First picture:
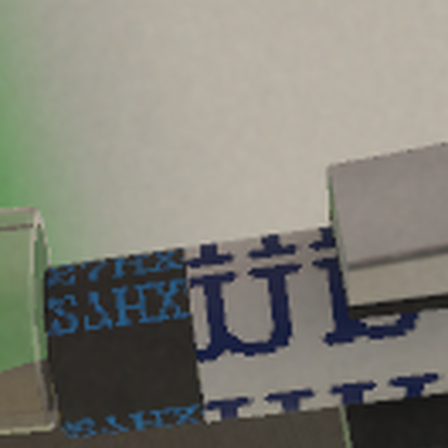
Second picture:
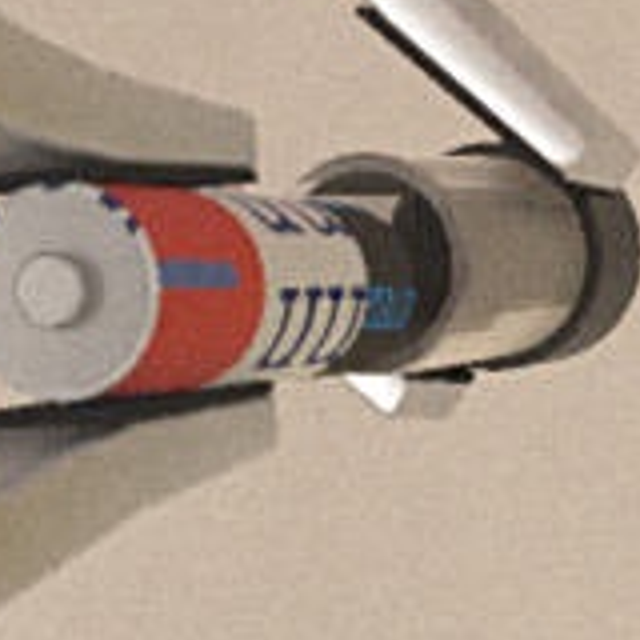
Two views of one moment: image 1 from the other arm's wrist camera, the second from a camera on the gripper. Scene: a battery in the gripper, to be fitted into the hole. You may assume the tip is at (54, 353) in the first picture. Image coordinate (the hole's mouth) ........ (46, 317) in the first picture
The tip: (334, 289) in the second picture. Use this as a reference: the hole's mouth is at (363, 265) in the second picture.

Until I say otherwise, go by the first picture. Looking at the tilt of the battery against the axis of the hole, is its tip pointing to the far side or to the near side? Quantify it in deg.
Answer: 0.3 degrees to the near side
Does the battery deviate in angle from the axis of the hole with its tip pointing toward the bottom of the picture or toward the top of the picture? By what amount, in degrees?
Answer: 2.6 degrees down
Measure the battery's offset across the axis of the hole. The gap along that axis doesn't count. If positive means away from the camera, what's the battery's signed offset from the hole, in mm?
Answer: -1 mm
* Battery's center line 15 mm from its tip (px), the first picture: (240, 328)
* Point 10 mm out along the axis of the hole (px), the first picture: (169, 306)
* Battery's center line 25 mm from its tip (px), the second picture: (212, 290)
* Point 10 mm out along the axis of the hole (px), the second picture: (315, 268)
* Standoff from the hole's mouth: 0 mm
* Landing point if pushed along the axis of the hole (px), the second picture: (336, 289)
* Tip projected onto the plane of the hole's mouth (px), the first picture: (49, 354)
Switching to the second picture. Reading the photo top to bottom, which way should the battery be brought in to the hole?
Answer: Toward the top
